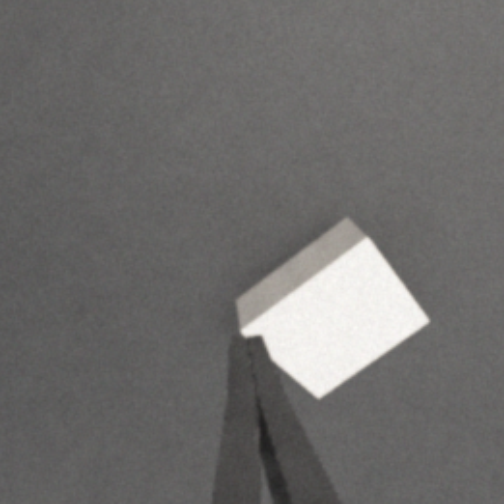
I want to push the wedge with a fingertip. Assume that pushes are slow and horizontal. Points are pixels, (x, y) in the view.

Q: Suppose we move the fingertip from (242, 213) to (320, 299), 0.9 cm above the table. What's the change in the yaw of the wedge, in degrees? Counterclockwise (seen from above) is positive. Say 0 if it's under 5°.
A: 0
